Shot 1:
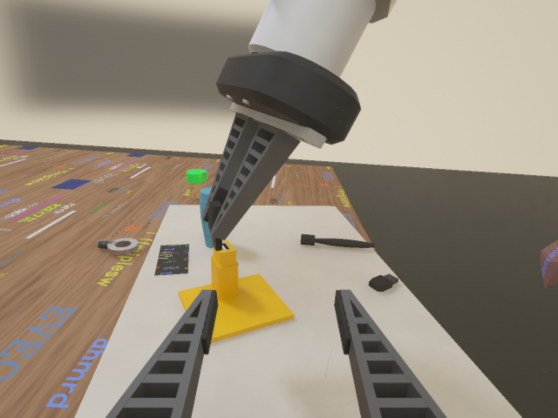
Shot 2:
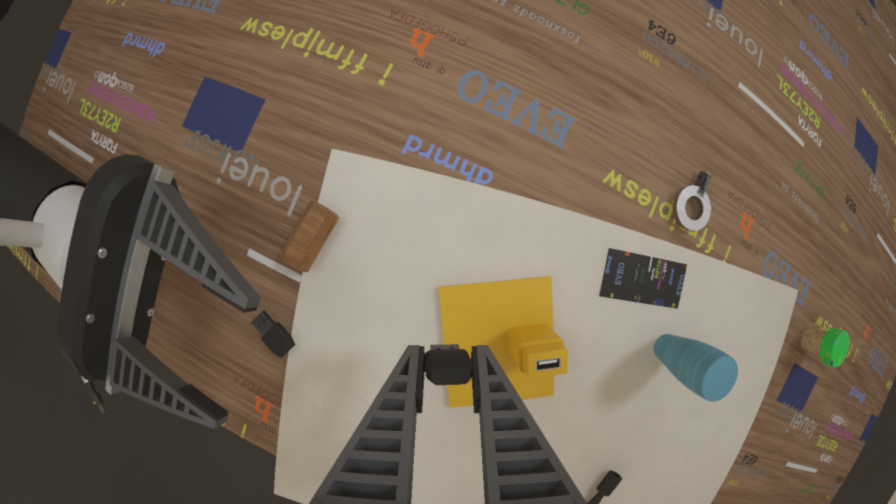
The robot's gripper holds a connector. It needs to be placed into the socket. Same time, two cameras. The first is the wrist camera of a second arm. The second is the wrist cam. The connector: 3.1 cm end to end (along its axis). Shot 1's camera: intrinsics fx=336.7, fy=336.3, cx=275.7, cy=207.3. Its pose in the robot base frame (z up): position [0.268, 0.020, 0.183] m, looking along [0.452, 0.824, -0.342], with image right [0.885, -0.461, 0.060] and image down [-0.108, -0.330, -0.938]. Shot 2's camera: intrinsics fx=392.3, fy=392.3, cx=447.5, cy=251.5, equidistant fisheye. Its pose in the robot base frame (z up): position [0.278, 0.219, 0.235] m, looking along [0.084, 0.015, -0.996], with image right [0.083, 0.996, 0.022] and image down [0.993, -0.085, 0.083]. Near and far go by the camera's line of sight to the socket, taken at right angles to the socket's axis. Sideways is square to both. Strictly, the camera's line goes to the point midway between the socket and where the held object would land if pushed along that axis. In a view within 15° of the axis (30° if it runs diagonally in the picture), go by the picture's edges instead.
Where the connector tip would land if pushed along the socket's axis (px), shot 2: [443, 330]

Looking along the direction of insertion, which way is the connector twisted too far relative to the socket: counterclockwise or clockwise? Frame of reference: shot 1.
clockwise
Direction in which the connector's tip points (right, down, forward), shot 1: [-0.03, 0.96, 0.29]
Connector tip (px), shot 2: [444, 349]
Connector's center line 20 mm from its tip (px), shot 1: [216, 219]

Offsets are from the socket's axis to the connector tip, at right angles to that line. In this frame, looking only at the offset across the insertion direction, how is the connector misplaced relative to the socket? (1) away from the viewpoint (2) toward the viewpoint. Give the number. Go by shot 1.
2

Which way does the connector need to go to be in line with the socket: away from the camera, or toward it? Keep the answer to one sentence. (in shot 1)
It needs to go away from the camera.
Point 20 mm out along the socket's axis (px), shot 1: [224, 225]
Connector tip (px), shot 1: [217, 247]
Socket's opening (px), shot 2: [548, 364]
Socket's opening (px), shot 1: [224, 246]

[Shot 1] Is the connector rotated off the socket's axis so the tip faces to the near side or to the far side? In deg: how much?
3° to the near side

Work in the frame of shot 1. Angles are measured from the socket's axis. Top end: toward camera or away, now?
away
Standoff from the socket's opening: 28.2 mm

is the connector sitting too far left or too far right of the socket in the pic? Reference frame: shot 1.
too far left

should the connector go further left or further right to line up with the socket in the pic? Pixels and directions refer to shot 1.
further right
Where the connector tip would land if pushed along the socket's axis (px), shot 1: [217, 283]
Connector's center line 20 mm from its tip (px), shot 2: [448, 365]
